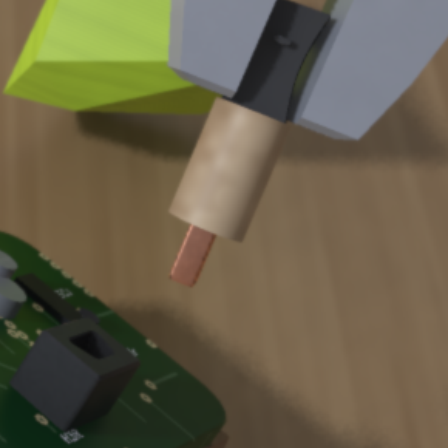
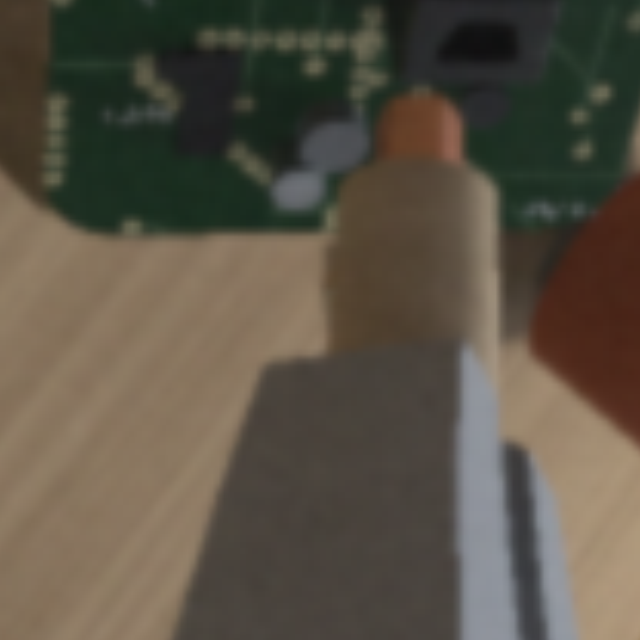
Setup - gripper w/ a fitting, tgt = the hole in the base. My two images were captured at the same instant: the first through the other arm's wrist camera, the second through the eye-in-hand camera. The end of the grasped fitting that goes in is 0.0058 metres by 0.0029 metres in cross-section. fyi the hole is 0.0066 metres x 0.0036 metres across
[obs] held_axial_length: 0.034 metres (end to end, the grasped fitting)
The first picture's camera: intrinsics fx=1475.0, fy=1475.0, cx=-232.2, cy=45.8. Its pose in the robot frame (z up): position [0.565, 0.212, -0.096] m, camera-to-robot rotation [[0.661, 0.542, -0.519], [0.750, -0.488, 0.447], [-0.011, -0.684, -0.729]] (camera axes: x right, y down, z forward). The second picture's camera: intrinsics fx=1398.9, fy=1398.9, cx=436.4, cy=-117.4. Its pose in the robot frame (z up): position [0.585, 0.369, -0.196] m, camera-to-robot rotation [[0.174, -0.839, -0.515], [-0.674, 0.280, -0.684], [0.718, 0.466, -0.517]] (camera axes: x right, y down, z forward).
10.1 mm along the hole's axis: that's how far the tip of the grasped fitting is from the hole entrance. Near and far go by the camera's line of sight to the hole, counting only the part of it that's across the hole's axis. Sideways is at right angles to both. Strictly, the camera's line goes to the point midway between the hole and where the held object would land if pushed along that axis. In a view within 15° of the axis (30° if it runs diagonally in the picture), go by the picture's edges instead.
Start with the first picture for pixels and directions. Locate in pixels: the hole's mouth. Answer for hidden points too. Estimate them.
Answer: (93, 345)
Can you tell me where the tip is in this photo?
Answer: (181, 281)
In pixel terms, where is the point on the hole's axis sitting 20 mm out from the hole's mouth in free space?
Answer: (185, 204)
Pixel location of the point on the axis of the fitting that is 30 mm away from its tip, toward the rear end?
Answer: (284, 38)
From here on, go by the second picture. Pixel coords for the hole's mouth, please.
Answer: (480, 43)
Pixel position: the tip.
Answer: (418, 108)
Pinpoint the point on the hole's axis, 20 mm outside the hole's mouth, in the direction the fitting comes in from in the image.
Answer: (547, 243)
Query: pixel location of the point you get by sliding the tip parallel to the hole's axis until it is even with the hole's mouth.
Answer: (394, 15)
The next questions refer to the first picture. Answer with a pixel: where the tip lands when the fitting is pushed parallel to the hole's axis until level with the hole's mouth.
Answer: (136, 349)
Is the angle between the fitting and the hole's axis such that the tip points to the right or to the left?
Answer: Right
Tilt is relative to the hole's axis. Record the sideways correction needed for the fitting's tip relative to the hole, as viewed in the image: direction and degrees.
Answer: Left, 10°
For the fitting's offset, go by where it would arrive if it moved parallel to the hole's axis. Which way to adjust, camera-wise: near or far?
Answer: Near.
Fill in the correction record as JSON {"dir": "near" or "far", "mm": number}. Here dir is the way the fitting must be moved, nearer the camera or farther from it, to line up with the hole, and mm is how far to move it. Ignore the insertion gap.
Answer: {"dir": "near", "mm": 6.2}
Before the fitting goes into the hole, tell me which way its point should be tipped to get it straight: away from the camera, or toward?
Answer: Away
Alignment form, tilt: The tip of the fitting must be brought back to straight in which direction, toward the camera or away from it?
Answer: The tip must be brought back 12° away from the camera.
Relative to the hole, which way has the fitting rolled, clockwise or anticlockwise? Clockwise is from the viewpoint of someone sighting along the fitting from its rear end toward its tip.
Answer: Anticlockwise
